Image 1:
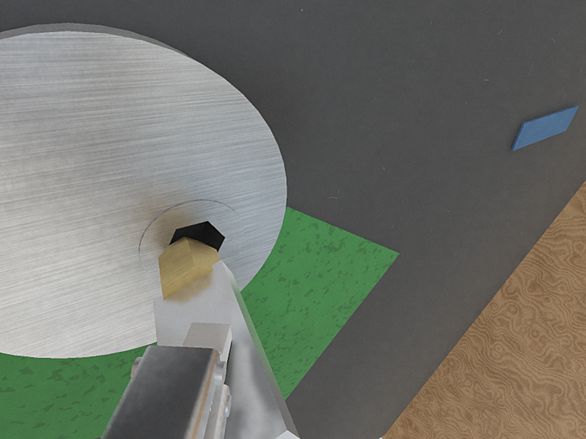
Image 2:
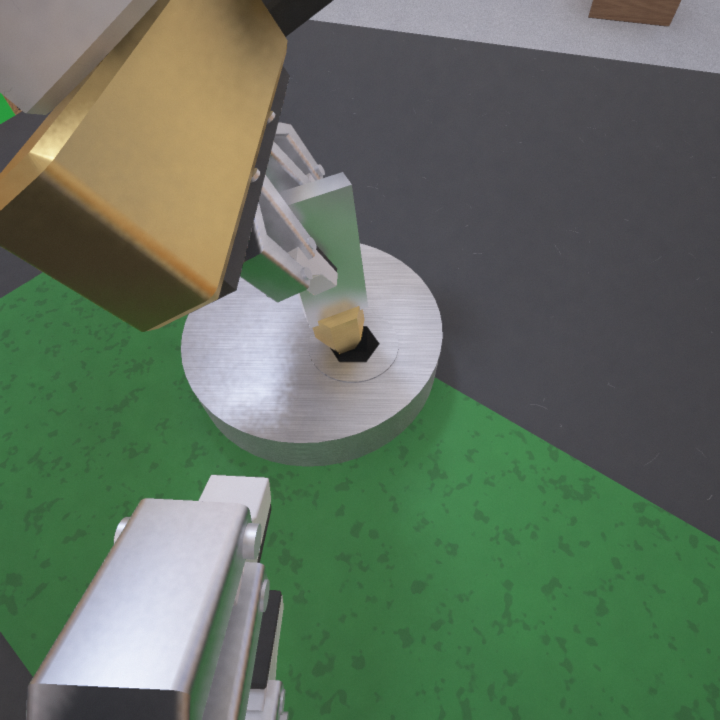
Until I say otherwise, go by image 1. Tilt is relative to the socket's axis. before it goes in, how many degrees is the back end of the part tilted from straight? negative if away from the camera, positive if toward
+2°
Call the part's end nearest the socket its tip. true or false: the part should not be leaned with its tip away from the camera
true
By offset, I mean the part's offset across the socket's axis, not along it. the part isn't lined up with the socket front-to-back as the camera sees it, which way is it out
forward, toward the camera
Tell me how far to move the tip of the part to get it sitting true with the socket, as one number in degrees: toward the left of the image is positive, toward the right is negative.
5°
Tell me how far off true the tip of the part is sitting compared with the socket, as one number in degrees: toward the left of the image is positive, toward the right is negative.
-5°
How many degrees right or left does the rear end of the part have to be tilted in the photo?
5° right.
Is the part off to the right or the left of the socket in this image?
The left
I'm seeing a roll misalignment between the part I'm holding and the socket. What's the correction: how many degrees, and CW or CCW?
23° CW
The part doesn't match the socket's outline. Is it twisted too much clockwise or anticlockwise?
anticlockwise
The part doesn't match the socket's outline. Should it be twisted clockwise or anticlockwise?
clockwise
